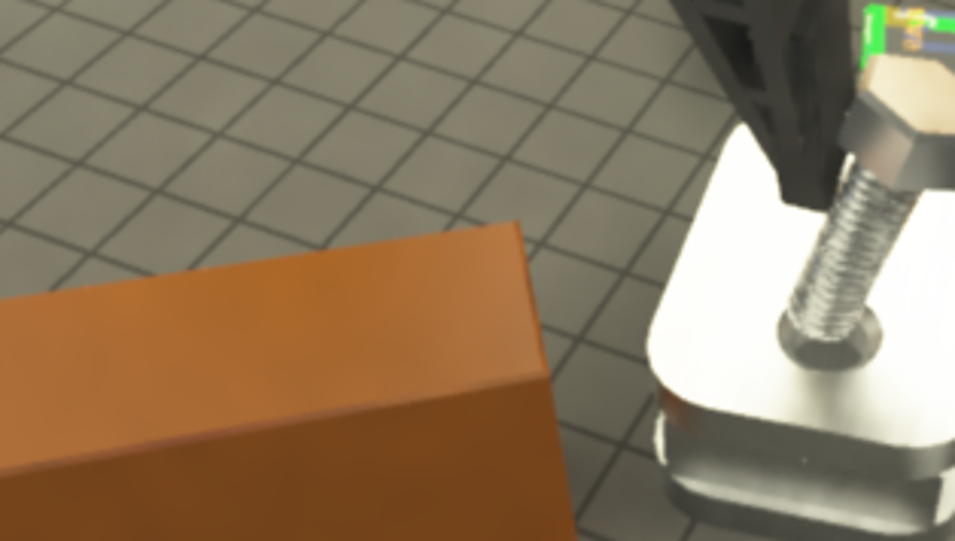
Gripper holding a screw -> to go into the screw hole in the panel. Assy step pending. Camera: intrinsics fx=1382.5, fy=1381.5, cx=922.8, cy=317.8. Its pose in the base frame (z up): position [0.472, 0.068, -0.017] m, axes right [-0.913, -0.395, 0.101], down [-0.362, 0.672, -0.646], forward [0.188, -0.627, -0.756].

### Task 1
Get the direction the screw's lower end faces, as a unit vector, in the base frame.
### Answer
[0.22, 0.21, -0.95]

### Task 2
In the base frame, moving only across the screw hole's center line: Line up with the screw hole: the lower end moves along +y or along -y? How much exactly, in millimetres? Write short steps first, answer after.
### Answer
Move right ≈ 1.6 mm, along [-0.92, -0.39, 0.00]
Move farther from the camera ≈ -1.6 mm, along [0.39, -0.92, 0.00]
y: 1.6 × -0.39 + -1.6 × -0.92 = 0.8 mm
Final answer: 0.8 mm +y

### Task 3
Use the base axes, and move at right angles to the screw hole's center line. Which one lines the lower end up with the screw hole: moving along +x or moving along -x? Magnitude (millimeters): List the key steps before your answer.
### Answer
Move right ≈ 1.6 mm, along [-0.92, -0.39, 0.00]
Move farther from the camera ≈ -1.6 mm, along [0.39, -0.92, 0.00]
x: 1.6 × -0.92 + -1.6 × 0.39 = -2.1 mm
Final answer: 2.1 mm -x

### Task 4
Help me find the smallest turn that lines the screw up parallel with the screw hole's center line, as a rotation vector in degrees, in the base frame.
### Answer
[-12, 13, 0]

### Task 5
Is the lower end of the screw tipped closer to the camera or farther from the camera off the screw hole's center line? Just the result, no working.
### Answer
closer

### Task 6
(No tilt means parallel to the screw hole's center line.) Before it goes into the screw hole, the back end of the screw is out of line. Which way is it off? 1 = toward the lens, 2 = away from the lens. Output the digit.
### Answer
2

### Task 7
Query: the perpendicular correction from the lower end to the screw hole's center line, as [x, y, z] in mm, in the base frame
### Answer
[-2.1, 0.8, 0.0]

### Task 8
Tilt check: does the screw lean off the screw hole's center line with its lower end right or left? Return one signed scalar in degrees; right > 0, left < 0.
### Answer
-17

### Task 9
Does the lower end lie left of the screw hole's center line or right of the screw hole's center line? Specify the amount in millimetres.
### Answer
1.6 mm left

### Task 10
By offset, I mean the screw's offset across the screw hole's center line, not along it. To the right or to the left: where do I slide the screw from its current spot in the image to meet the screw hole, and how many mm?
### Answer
To the right, 1.6 mm

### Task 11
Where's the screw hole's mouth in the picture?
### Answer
x=830, y=331

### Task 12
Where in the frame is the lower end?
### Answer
x=819, y=314

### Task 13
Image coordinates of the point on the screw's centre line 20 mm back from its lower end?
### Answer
x=873, y=205

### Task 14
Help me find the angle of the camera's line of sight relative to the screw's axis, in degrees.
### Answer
49

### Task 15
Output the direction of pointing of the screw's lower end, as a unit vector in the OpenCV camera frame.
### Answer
[-0.38, 0.67, 0.63]

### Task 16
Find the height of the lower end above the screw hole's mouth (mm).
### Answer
1.5

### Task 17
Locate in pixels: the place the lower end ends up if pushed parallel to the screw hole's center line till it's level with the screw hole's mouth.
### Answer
x=818, y=322
